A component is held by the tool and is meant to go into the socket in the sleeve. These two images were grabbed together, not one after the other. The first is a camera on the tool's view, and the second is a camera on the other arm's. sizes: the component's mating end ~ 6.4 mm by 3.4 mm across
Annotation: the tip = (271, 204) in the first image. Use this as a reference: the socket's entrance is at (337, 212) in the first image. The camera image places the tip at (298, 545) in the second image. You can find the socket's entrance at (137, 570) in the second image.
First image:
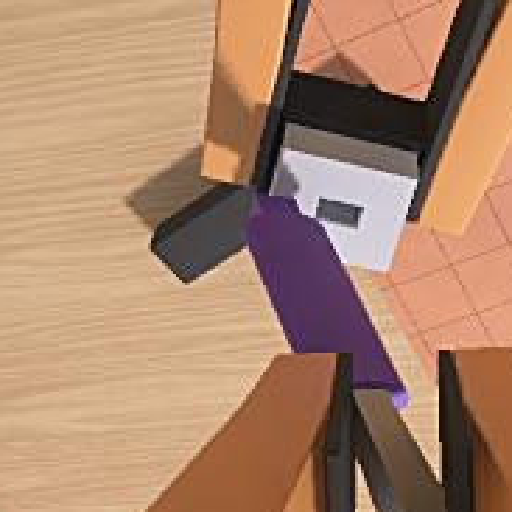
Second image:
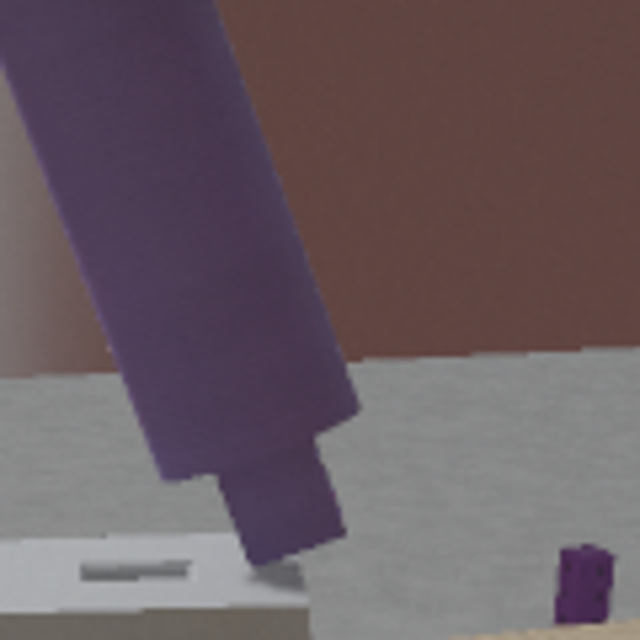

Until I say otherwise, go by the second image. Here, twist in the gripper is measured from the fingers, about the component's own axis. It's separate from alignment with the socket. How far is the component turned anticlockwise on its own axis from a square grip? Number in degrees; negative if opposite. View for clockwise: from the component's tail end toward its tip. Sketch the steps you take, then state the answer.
Across its tip, its midline runs from (250, 562) to (346, 529)
Square in the fingers, that would run from (254, 566) to (342, 525)
So it's rolled about 21° clockwise
Answer: -21
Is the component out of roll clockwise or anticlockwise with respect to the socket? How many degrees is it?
3 degrees clockwise
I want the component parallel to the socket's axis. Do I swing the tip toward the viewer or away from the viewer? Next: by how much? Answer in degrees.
1 degree toward
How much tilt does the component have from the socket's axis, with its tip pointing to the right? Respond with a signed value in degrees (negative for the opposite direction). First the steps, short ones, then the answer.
Tip at (298, 545)
30 mm back along its center line: (129, 92)
If it were straight, that would be at (292, 58)
The difference has a component of 164.0 px to the left
At about 16.79 px/mm, that's 164.0 / 16.79 = 9.8 mm
Its tail end leans asin(9.8 / 30) = 19° that way, so its tip points to the right
Answer: 19
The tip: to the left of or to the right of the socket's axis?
Right
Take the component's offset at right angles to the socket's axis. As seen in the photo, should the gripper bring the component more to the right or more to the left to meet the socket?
It should bring it more to the left.
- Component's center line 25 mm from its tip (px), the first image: (319, 307)
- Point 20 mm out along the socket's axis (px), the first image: (334, 289)
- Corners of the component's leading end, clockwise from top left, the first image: (254, 193), (294, 197), (287, 215), (248, 211)
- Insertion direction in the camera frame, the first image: [0.00, -0.62, 0.79]
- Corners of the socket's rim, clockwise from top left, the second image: (85, 565), (189, 561), (190, 576), (84, 580)
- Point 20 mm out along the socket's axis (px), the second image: (127, 253)
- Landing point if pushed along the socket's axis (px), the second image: (298, 564)
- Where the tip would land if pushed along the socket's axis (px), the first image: (271, 200)
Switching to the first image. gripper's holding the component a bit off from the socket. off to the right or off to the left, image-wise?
to the left
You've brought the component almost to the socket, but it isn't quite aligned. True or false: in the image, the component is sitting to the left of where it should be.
True
